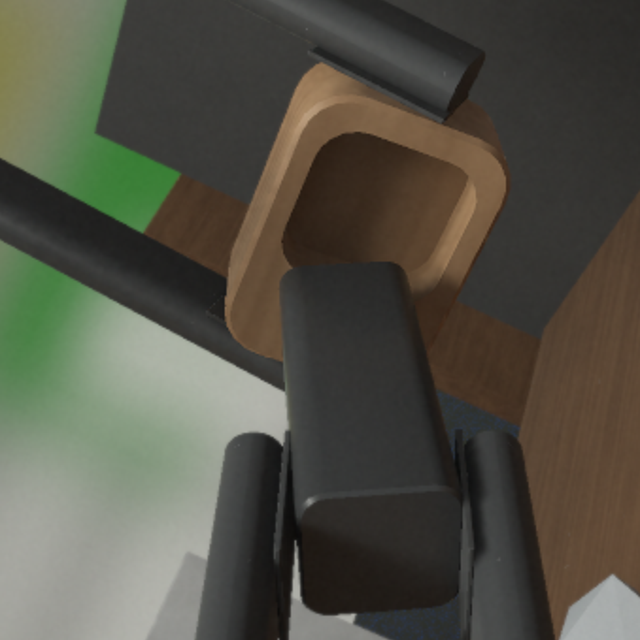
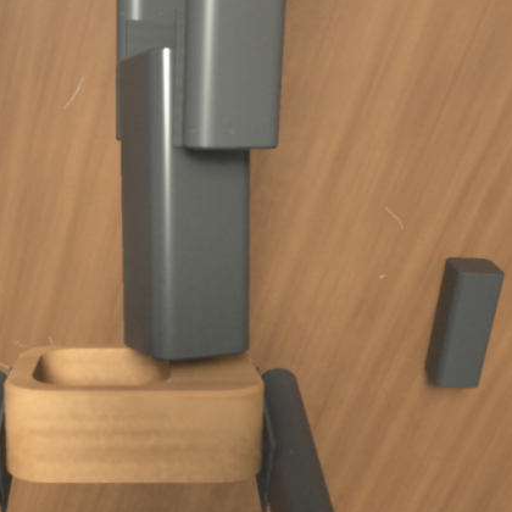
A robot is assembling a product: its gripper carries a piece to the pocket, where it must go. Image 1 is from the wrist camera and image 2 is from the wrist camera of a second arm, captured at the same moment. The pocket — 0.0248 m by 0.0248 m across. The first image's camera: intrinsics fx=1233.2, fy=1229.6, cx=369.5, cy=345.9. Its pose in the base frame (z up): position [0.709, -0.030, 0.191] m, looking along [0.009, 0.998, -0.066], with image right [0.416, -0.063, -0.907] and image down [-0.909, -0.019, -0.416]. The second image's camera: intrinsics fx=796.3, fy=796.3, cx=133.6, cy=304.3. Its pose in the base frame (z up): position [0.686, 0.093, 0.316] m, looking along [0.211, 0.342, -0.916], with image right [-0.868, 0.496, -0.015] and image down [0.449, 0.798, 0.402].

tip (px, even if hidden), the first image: [344, 317]
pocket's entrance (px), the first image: [378, 222]
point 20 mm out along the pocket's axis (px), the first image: [386, 291]
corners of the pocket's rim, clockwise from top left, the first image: [330, 119], [491, 177], [422, 315], [269, 265]
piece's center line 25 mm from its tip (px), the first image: [359, 415]
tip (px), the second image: [185, 348]
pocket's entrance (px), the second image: [102, 365]
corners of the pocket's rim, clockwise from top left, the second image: [43, 348], [167, 348], [173, 385], [27, 385]
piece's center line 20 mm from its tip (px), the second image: [184, 240]
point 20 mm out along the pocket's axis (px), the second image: [102, 258]
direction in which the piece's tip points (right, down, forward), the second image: [0.01, 0.99, 0.15]
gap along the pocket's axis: 3 mm
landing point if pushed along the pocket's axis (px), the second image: [184, 364]
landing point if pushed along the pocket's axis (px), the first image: [343, 306]

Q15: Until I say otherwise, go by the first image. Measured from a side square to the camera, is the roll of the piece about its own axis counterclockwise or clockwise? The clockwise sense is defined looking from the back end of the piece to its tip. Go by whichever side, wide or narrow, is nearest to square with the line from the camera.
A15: clockwise

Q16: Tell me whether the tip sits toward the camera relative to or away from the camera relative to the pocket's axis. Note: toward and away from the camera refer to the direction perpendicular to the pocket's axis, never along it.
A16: away

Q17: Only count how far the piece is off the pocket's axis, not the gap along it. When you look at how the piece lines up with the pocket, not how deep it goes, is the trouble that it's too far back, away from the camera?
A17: Yes

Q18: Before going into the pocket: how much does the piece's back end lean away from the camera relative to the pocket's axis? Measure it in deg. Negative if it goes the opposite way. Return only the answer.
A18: +1

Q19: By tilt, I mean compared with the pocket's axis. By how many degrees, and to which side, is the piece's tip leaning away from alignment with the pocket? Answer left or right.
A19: 3 degrees, left

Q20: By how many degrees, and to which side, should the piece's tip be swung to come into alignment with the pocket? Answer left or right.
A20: 3 degrees, right

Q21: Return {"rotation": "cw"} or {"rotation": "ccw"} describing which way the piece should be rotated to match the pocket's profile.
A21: {"rotation": "cw"}

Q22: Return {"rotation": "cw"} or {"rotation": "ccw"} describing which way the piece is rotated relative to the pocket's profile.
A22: {"rotation": "ccw"}
